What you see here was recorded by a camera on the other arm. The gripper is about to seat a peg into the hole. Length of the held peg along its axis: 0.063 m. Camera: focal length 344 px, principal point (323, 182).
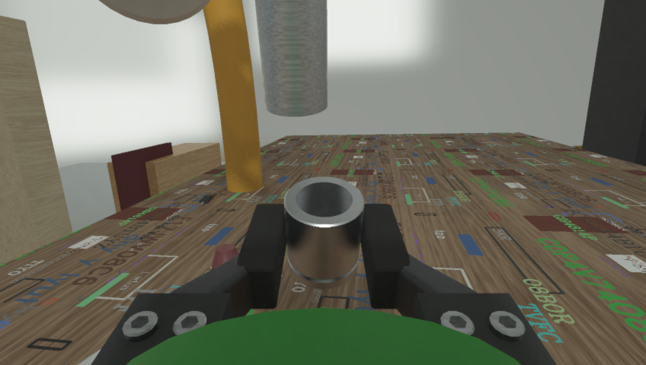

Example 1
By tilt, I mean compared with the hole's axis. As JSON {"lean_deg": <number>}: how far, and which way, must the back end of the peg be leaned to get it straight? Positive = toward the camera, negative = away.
{"lean_deg": 4}

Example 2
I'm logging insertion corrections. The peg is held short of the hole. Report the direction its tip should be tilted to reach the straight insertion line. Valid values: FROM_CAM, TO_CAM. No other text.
FROM_CAM

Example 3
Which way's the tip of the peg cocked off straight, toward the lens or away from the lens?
Toward

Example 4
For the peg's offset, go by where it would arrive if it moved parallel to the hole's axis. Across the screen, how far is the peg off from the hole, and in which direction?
6.7 mm to the left

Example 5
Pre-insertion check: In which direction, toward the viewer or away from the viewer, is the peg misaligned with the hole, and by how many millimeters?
Toward the viewer, 1.3 mm

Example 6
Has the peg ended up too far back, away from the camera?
No
